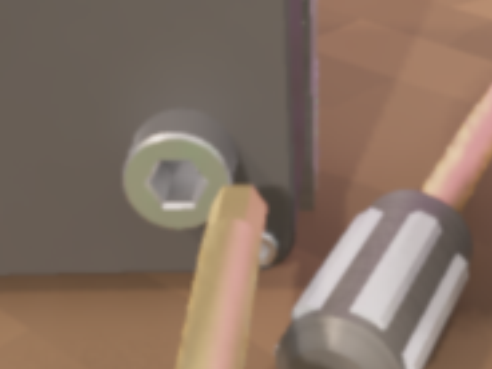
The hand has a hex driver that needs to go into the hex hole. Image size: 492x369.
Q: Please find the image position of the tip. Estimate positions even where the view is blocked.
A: (239, 205)
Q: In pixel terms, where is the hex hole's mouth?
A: (176, 183)
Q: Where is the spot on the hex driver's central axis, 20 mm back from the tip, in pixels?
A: (224, 286)
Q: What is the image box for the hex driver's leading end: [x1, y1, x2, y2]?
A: [217, 186, 261, 222]
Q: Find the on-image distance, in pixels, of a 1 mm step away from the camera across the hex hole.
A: 6.2
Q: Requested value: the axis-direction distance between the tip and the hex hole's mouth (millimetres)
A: 7
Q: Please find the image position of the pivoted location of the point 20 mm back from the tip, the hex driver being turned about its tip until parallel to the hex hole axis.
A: (224, 287)
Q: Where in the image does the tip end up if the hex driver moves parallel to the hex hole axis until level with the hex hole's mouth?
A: (243, 180)
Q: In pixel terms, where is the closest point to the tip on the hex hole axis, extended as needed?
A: (169, 208)
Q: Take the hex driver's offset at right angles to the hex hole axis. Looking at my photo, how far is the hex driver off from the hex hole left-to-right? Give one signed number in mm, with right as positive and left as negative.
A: +9 mm
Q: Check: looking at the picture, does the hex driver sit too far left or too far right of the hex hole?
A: Too far right
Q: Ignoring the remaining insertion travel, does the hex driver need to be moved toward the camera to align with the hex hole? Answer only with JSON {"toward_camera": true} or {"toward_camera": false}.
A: {"toward_camera": false}
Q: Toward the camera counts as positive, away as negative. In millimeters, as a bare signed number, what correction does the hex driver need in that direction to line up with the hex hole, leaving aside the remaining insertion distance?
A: -3
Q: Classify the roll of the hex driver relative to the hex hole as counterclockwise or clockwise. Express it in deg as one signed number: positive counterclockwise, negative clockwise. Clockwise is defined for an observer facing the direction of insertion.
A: 1
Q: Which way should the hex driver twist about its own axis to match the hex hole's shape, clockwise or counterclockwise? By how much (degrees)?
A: 1° clockwise
